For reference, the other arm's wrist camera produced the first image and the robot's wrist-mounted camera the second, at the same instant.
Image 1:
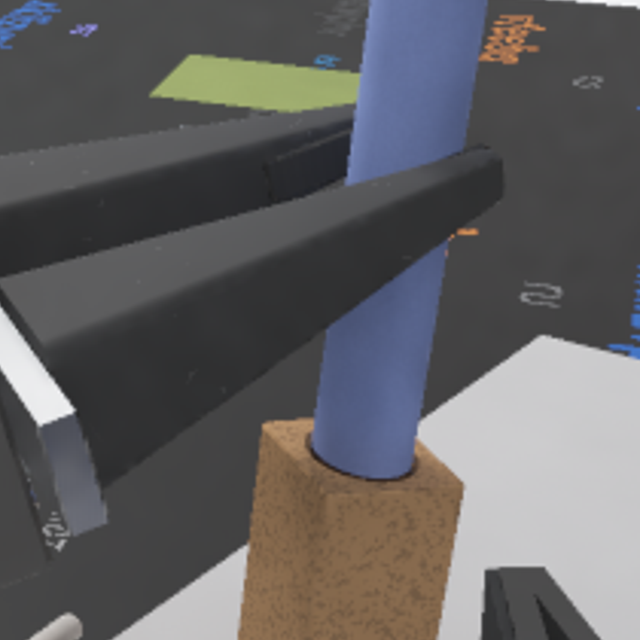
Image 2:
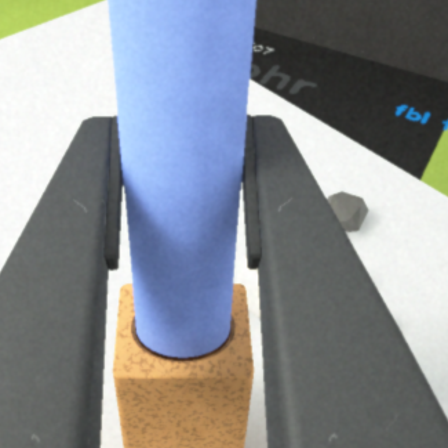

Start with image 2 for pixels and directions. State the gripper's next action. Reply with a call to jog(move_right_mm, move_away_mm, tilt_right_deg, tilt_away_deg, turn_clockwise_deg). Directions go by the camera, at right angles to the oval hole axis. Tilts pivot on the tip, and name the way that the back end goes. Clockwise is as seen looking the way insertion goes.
jog(0.0, 0.0, 0, 0, 0)
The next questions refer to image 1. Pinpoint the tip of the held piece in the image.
[361, 451]
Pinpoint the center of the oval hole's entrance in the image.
[361, 452]
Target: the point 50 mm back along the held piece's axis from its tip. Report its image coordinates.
[404, 159]
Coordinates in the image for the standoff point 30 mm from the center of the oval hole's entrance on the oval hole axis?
[386, 282]
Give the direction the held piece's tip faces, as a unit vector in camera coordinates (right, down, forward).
[-0.04, 0.85, 0.52]
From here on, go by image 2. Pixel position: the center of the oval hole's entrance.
[183, 326]
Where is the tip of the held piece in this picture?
[183, 326]
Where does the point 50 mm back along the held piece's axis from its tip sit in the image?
[182, 162]
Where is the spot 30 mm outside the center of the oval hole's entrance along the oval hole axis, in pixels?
[182, 238]
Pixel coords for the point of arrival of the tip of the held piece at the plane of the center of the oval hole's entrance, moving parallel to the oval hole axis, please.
[183, 326]
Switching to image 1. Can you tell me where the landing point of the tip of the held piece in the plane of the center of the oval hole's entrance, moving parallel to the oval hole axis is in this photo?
[361, 452]
